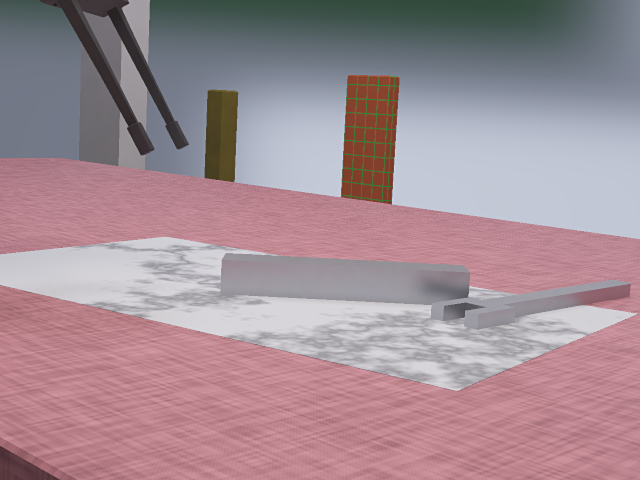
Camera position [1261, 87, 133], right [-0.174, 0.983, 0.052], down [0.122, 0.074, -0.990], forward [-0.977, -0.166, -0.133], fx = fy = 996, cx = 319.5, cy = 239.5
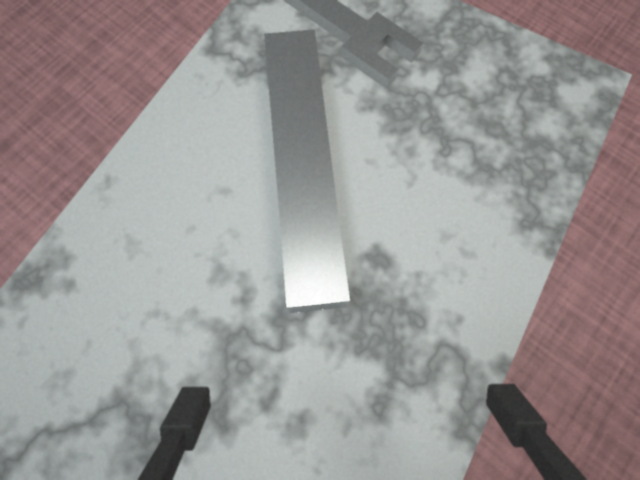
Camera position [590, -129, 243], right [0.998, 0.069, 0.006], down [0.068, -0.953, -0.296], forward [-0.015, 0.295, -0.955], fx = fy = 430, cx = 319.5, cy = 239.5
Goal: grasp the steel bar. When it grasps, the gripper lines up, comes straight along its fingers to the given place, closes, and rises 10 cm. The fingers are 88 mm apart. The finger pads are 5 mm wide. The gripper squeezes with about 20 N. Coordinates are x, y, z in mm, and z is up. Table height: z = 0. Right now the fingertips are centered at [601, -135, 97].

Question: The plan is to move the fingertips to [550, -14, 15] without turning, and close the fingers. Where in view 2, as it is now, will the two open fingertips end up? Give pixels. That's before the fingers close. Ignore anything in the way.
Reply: [187, 165] and [337, 164]

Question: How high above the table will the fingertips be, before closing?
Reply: 15 mm

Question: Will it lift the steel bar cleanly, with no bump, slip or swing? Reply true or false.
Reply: true

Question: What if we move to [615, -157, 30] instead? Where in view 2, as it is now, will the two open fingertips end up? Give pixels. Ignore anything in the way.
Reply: [270, 442] and [463, 440]
